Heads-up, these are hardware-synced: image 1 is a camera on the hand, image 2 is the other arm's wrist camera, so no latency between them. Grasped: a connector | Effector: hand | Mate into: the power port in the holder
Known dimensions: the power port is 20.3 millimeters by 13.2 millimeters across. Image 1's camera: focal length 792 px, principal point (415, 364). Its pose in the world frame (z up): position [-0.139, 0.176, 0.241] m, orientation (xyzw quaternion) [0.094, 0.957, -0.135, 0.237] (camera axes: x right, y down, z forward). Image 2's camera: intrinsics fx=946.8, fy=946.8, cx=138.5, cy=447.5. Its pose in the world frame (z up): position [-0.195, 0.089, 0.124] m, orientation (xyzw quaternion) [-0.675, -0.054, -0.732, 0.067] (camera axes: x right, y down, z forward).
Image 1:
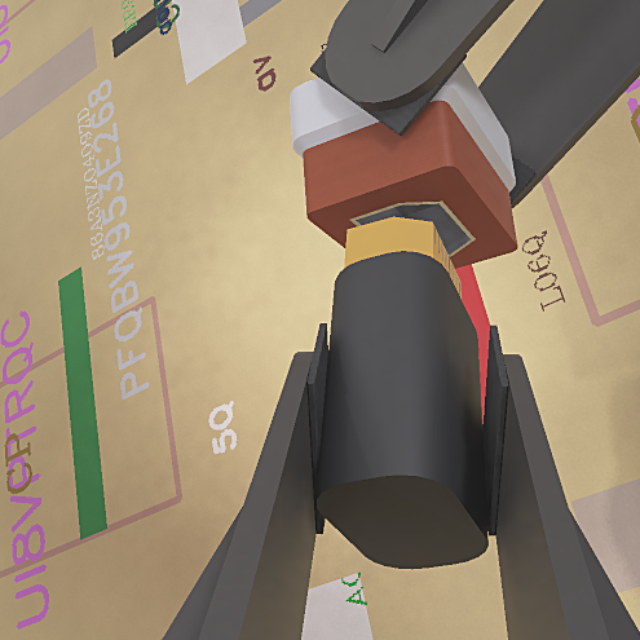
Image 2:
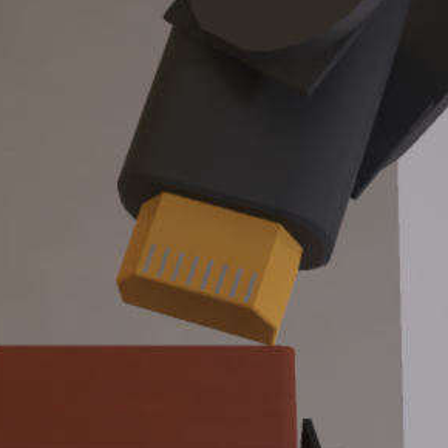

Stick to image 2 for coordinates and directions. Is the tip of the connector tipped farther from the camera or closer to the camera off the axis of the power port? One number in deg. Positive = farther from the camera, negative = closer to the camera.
1

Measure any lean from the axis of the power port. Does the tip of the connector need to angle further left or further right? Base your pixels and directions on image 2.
Further right

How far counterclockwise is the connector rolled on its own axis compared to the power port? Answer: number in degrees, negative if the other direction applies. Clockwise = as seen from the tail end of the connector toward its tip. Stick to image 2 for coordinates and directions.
-5

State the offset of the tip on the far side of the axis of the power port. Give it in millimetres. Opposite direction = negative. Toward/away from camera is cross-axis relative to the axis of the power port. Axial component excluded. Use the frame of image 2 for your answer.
0
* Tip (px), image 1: (409, 261)
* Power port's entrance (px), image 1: (419, 233)
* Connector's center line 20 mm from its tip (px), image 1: (408, 364)
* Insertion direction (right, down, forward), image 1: [-0.10, -0.94, 0.32]
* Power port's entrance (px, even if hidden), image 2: (139, 376)
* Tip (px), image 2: (195, 309)
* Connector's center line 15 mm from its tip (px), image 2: (233, 193)
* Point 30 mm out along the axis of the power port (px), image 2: (139, 135)
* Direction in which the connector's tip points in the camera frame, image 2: [-0.32, 0.94, -0.13]
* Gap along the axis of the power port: 8 mm
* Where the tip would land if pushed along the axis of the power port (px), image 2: (195, 375)
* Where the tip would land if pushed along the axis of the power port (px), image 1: (404, 216)

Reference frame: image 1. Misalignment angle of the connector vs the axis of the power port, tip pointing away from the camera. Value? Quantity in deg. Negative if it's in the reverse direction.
18

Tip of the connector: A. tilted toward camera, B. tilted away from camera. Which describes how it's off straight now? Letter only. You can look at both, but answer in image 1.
B
